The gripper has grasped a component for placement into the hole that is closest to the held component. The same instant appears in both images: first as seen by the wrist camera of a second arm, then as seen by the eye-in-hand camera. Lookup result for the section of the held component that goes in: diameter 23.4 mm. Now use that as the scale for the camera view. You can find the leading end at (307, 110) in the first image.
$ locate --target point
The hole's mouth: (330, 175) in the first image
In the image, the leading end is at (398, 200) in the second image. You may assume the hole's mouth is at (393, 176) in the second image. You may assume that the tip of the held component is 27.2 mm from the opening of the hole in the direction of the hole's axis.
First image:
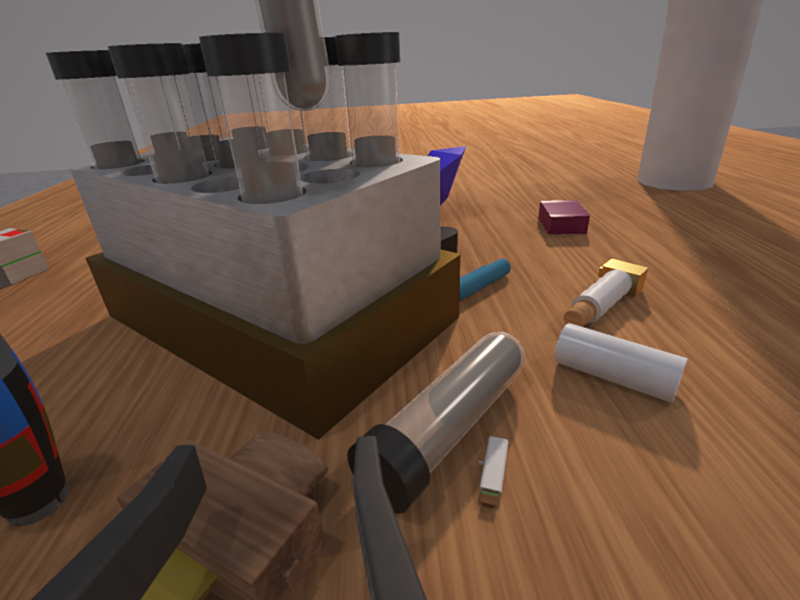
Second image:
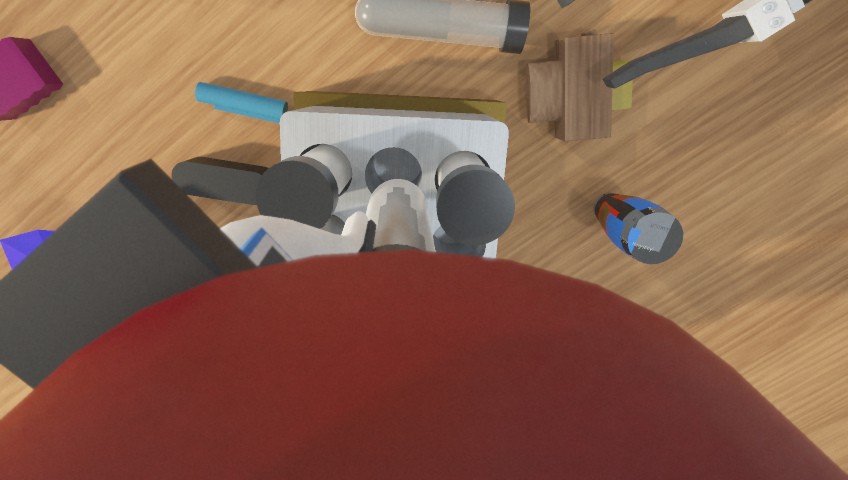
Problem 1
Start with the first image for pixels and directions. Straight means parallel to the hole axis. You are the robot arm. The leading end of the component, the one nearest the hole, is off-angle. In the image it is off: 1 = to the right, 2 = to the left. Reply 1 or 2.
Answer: 1

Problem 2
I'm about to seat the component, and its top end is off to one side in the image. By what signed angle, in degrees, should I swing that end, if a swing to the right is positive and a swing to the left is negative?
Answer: 3°

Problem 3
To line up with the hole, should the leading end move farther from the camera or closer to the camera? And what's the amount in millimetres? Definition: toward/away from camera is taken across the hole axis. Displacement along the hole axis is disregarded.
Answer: 1.2 mm closer

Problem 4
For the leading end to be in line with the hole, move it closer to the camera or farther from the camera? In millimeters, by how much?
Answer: 1.2 mm closer
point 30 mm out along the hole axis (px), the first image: (321, 102)
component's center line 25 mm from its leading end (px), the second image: (397, 219)
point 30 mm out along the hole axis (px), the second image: (389, 189)
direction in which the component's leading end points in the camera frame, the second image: [-0.02, -0.34, 0.94]
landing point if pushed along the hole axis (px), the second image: (400, 187)
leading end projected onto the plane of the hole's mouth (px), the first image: (316, 176)

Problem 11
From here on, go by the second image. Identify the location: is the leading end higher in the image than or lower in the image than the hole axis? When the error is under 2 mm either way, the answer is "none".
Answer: lower

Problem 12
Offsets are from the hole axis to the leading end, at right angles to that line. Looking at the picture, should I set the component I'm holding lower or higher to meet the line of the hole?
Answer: higher

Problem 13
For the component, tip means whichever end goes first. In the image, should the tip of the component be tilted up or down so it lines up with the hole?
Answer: down
